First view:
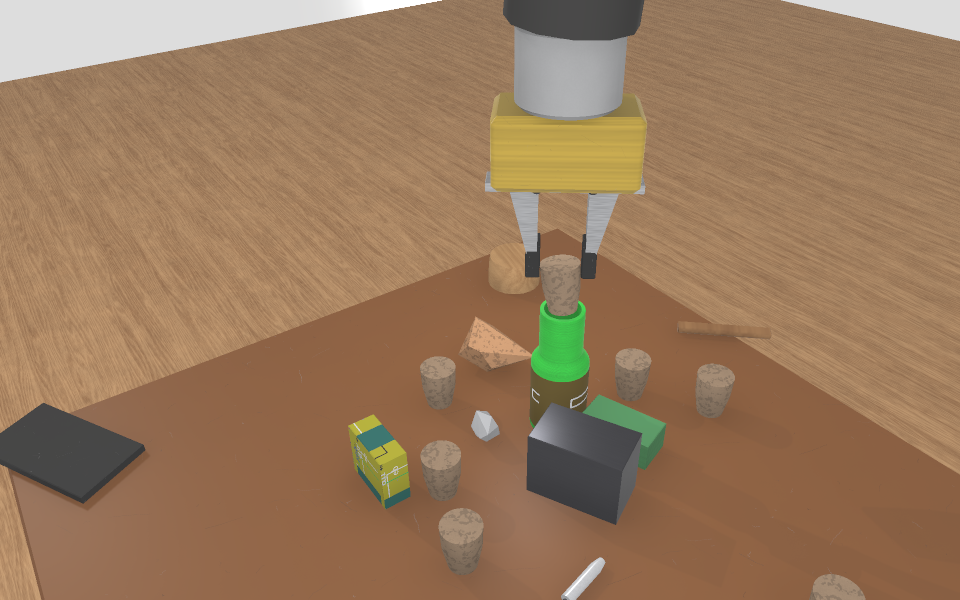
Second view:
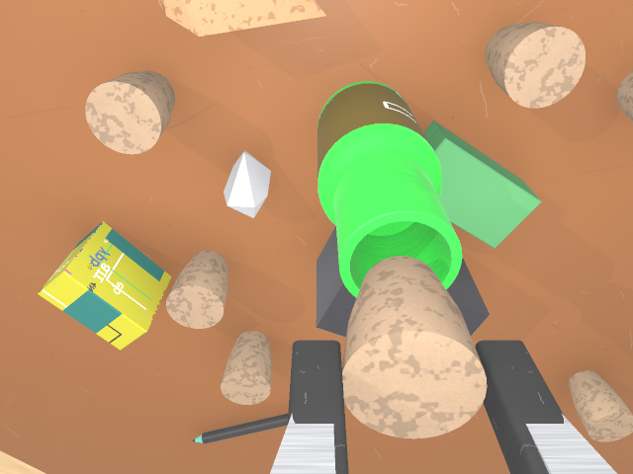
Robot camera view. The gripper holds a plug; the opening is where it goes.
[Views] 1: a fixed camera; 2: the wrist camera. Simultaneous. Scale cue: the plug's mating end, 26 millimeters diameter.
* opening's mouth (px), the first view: (562, 308)
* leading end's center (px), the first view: (562, 308)
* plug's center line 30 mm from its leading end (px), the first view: (560, 269)
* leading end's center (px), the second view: (400, 289)
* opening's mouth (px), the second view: (400, 264)
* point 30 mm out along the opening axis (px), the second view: (423, 350)
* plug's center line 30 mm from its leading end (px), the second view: (410, 370)
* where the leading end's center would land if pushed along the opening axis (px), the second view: (397, 280)
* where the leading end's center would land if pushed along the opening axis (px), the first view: (562, 313)
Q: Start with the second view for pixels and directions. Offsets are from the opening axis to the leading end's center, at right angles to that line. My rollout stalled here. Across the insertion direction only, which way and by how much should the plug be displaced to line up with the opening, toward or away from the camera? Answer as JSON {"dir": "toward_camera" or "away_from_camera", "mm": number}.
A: {"dir": "toward_camera", "mm": 5}
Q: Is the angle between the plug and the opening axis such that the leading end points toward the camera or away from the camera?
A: away
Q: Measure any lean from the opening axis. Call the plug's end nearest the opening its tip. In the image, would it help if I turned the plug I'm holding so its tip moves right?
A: No
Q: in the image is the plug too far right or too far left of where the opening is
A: too far left
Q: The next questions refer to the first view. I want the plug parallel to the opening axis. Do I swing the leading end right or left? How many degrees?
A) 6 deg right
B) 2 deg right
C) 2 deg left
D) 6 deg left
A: D
